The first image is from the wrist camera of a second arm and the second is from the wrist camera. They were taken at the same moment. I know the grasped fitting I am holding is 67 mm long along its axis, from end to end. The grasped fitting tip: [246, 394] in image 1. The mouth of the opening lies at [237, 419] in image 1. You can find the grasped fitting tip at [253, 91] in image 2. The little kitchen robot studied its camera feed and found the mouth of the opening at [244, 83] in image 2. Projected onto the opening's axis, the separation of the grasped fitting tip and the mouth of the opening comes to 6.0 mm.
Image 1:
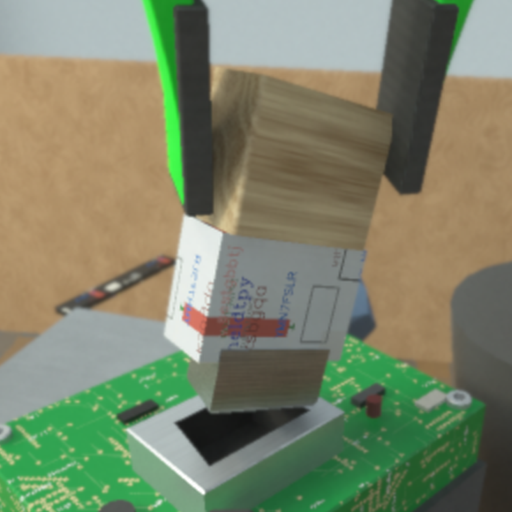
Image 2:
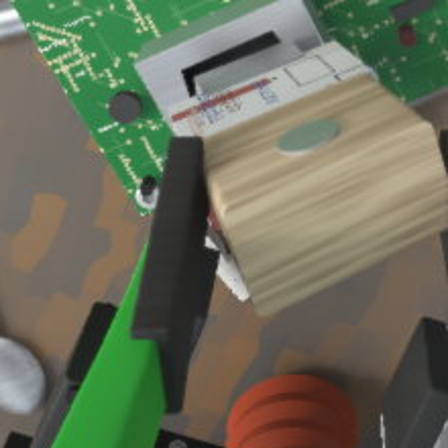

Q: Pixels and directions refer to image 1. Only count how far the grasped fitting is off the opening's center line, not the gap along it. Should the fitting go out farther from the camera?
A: No
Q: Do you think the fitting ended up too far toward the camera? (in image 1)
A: No
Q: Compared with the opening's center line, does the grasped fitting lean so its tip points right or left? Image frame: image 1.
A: Left
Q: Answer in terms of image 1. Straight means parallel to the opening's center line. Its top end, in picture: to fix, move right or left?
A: left
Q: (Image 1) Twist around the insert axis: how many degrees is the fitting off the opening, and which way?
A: 9°, clockwise
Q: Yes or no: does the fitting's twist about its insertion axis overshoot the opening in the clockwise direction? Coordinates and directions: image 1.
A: Yes
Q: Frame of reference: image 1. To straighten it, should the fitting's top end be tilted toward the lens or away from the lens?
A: Toward the lens, 12 degrees.
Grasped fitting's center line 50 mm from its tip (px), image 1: [291, 177]
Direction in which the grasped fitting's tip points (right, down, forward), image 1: [-0.23, 0.93, 0.29]
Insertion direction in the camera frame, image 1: [-0.03, 0.85, 0.53]
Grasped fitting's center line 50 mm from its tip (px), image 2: [315, 175]
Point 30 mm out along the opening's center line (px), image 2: [232, 150]
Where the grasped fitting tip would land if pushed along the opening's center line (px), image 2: [254, 79]
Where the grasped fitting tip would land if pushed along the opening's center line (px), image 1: [247, 415]
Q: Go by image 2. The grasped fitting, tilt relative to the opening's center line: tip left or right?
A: Left
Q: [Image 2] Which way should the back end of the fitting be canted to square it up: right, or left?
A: It should be canted left.
